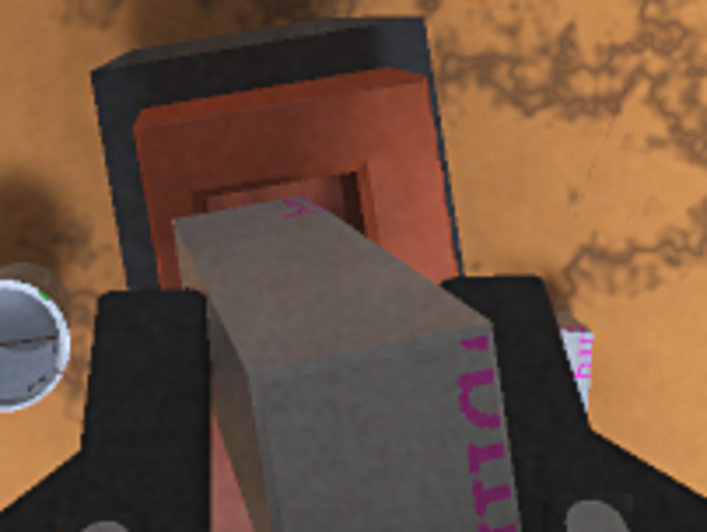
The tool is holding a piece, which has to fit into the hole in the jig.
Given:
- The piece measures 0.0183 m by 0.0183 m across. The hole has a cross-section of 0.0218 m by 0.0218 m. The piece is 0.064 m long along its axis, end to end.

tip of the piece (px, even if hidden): (248, 272)
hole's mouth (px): (294, 263)
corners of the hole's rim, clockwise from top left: (203, 200), (358, 172), (382, 325), (229, 354)
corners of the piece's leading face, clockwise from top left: (177, 222), (299, 199), (317, 320), (196, 346)
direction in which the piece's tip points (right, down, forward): [-0.18, 0.00, 0.98]
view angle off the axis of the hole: 15°
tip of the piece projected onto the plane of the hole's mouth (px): (247, 268)
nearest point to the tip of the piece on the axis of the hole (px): (295, 267)
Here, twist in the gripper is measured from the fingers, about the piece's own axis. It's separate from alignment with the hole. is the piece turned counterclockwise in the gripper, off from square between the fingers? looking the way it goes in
yes
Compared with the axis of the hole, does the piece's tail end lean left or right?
right
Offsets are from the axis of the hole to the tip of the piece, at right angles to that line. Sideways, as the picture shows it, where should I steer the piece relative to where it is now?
Further right
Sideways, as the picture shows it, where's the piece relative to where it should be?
Too far left
